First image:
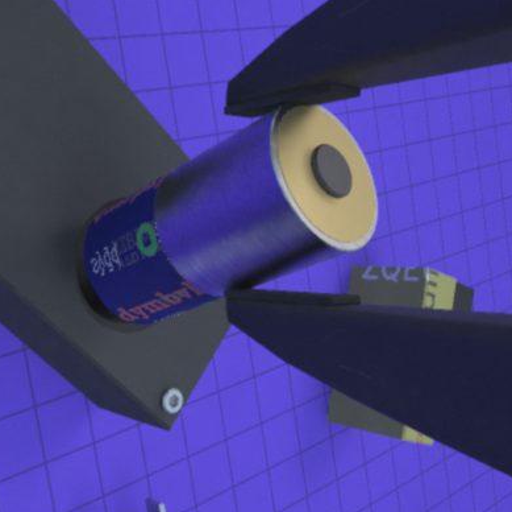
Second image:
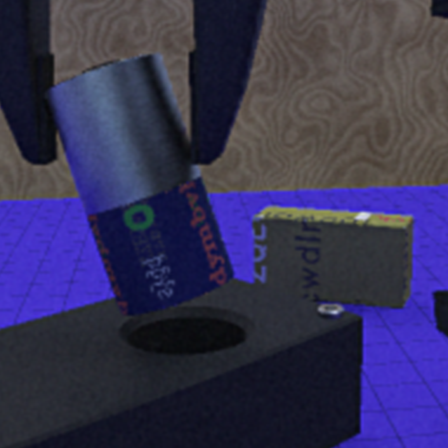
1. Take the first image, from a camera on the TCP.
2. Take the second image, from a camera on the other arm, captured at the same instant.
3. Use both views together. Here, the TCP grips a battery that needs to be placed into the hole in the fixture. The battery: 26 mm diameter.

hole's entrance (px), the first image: (130, 265)
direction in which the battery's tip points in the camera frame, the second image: [0.31, 0.94, 0.11]
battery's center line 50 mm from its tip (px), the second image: (102, 71)
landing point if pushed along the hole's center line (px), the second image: (179, 339)
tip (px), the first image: (133, 264)
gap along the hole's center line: 10.4 mm
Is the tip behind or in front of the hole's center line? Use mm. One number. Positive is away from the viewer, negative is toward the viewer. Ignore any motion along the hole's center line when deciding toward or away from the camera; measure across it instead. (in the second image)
-6.6
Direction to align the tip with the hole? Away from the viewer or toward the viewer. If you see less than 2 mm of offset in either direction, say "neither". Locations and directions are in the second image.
away
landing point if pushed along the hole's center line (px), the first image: (105, 263)
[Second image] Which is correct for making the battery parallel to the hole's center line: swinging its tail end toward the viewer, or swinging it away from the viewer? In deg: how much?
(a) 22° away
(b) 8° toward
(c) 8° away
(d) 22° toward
b
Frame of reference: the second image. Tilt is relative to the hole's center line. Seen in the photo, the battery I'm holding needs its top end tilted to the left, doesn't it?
No
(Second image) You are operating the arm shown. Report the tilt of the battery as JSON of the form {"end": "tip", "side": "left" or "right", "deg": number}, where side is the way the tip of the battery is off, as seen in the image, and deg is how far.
{"end": "tip", "side": "right", "deg": 17}
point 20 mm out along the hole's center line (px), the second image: (183, 243)
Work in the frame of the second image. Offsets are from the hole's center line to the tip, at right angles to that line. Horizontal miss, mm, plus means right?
-1.7 mm
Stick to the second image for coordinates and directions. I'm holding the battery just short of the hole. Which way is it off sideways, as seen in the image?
Left.
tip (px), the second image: (177, 294)
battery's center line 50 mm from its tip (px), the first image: (328, 172)
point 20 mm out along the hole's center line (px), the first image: (187, 266)
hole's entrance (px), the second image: (187, 328)
